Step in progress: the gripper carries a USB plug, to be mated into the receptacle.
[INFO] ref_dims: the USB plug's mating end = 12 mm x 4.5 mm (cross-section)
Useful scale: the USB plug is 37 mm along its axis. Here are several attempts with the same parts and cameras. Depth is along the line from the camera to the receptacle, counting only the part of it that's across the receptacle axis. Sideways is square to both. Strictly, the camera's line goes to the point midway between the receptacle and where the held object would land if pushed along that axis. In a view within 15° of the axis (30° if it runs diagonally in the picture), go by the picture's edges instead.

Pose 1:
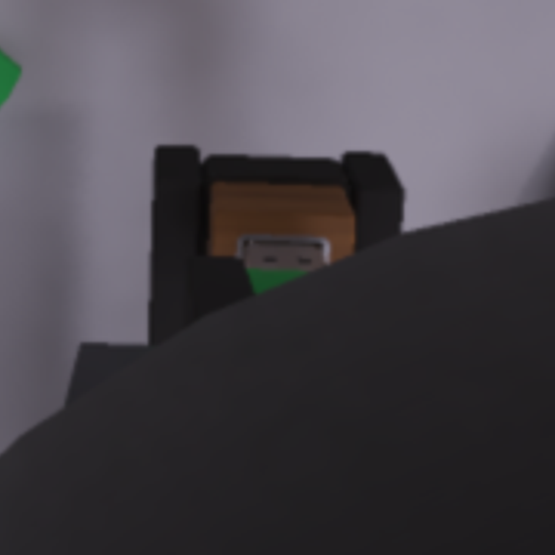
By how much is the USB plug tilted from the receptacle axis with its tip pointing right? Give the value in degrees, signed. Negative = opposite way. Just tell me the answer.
0

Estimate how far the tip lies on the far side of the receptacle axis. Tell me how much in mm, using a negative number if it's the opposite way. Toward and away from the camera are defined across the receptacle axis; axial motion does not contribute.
0.0

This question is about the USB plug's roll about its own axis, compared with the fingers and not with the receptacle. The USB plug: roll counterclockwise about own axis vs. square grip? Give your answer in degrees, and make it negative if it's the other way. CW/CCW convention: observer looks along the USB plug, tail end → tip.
0

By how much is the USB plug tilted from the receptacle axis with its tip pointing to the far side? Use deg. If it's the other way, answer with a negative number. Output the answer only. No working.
0
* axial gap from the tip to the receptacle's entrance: 1.0 mm

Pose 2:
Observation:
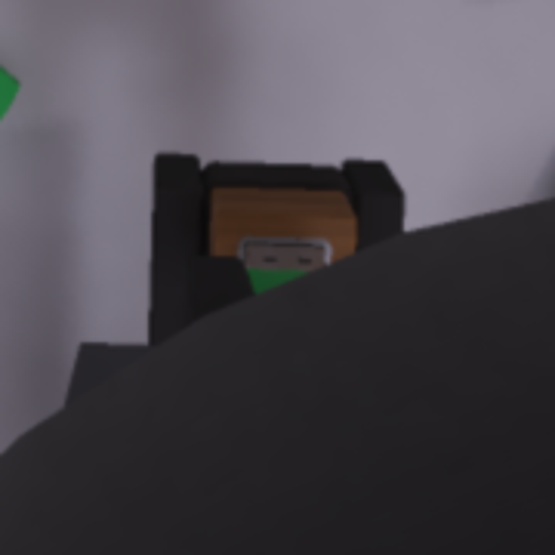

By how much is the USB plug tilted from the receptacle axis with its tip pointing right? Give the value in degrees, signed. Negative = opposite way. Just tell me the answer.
1

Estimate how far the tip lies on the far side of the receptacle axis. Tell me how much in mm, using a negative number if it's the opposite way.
-0.2

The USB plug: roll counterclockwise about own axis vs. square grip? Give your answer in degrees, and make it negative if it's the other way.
0

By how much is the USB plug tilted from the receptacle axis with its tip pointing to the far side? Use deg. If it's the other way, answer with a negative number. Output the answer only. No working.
-2
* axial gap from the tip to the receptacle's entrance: 0.3 mm

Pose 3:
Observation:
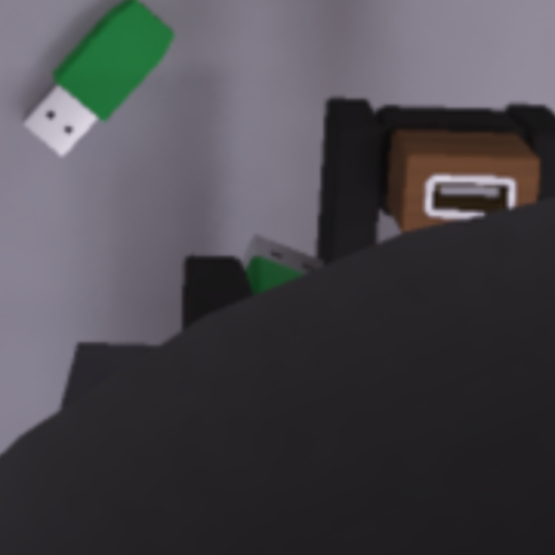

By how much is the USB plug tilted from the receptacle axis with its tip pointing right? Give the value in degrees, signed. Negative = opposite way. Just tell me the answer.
0

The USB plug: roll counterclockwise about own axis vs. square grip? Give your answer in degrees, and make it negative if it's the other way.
-21

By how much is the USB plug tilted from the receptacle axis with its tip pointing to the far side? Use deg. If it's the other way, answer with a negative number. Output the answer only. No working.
0
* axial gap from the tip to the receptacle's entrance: 14.1 mm

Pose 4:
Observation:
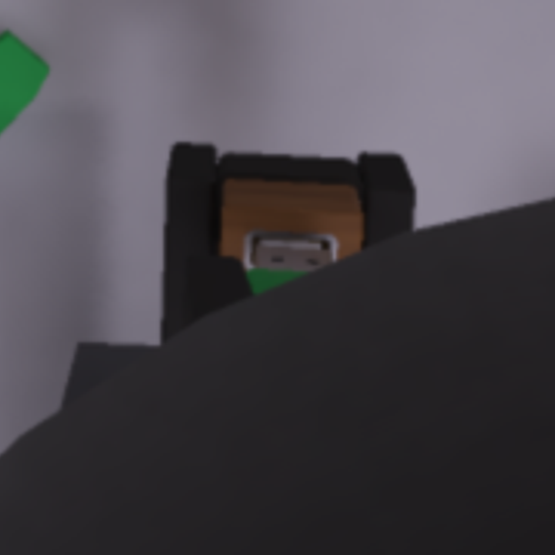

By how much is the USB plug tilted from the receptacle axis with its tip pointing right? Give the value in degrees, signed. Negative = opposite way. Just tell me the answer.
0

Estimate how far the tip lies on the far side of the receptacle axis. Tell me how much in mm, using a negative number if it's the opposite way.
-0.1

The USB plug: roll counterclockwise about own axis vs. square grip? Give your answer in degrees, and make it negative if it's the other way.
0

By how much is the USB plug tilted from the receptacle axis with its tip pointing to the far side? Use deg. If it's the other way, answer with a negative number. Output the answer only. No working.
0
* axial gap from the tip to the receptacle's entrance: 3.5 mm

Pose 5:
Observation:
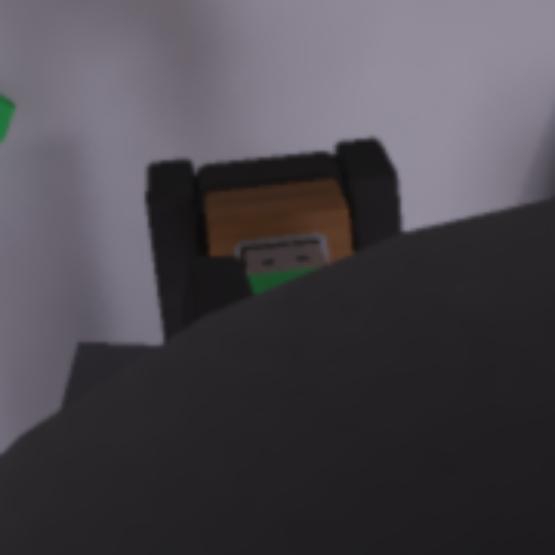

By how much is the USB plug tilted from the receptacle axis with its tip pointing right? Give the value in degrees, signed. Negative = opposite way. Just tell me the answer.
0

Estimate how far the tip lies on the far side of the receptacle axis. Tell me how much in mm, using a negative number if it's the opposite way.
0.2

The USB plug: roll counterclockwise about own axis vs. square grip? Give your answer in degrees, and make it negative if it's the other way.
9

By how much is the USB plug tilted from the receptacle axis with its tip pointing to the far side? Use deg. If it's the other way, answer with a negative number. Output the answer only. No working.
0
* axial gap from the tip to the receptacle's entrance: 0.2 mm

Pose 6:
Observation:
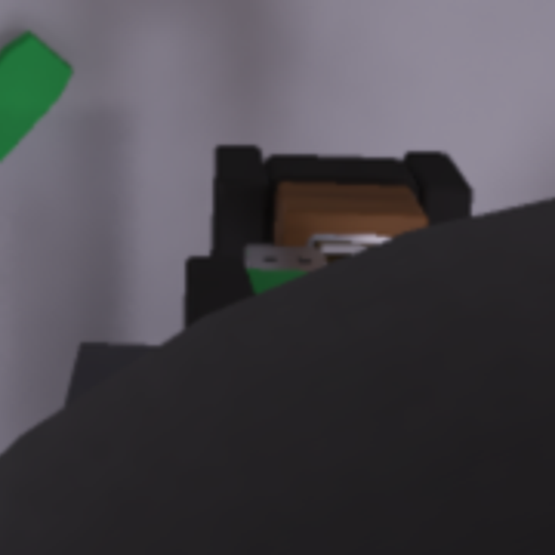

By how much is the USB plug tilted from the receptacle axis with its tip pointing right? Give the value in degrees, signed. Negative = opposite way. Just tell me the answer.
0

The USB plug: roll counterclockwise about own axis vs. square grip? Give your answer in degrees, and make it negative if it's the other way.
0

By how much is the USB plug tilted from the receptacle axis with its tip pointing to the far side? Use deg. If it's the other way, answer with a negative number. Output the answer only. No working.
0
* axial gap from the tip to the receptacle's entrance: 0.1 mm

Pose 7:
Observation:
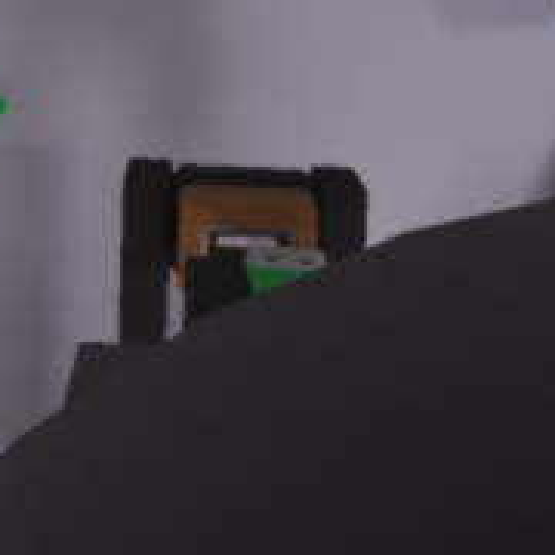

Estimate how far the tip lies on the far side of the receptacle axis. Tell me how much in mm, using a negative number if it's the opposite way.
1.3

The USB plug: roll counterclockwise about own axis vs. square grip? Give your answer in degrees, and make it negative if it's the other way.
-5

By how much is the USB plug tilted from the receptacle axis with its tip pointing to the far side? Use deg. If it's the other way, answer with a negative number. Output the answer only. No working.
-7
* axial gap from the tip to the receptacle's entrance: 5.5 mm

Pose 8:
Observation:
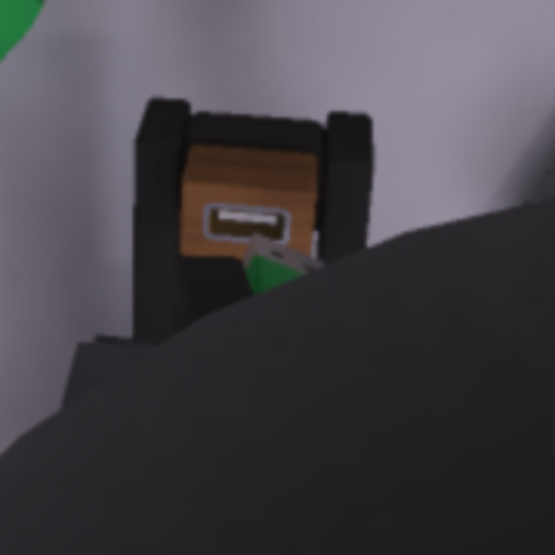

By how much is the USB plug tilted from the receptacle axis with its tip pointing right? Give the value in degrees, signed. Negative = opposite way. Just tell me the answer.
-6

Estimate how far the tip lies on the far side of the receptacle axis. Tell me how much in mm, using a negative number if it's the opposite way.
-1.9

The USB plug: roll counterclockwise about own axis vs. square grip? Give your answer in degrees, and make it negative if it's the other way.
-22

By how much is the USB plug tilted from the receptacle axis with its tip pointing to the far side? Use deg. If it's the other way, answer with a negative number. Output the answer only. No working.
10
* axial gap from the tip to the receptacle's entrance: 12.3 mm
